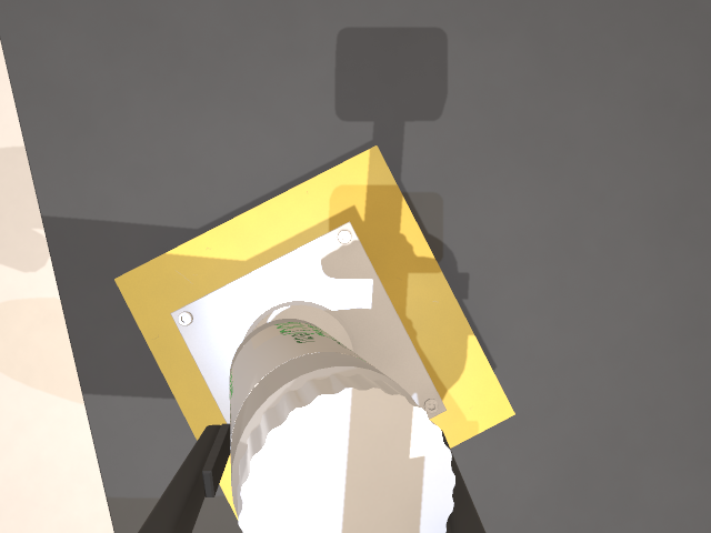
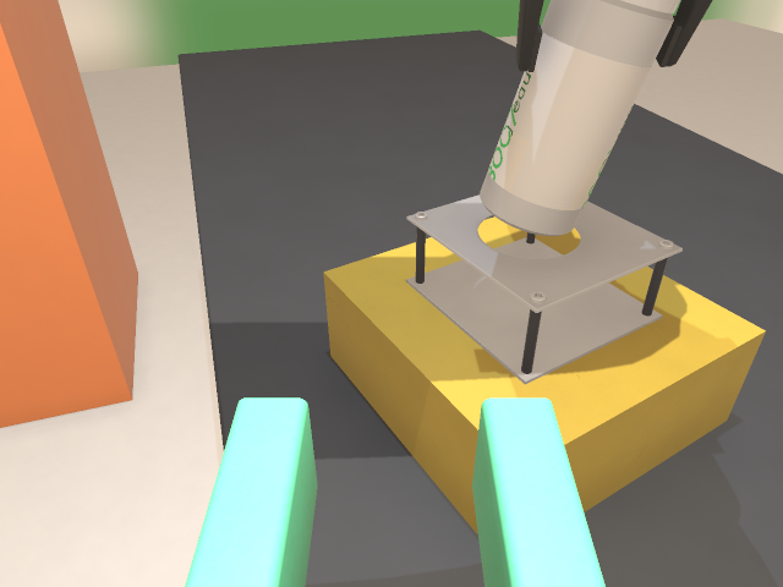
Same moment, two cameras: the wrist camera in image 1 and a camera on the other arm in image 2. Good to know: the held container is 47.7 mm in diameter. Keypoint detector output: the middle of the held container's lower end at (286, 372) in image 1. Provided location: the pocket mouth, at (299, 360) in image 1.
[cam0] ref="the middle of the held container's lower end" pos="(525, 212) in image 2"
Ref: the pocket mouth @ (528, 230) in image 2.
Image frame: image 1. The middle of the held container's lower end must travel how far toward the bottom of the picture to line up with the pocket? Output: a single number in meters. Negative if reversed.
-0.0031

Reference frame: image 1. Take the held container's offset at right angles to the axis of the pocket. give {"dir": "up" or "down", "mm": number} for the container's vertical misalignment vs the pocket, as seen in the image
{"dir": "down", "mm": 3.1}

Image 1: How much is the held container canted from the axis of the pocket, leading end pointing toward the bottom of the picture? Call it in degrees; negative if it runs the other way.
-1.0

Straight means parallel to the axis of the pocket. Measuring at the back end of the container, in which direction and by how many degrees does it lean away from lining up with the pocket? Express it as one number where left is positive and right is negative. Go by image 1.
-14.8°

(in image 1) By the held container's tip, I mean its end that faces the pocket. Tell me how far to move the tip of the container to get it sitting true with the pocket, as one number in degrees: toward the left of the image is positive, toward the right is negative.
-14.8°

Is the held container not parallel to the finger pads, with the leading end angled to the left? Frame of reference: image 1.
yes
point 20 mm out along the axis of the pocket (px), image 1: (293, 369)
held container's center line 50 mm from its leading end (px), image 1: (305, 408)
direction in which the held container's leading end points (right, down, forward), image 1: [-0.27, -0.01, 0.96]
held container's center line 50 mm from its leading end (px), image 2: (567, 112)
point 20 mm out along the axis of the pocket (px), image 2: (533, 194)
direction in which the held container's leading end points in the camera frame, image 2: [-0.25, 0.80, 0.55]
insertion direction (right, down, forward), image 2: [0.01, 0.82, 0.57]
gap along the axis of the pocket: 0.0122 m
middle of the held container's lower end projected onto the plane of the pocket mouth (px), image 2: (522, 234)
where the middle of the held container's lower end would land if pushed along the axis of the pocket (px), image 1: (290, 366)
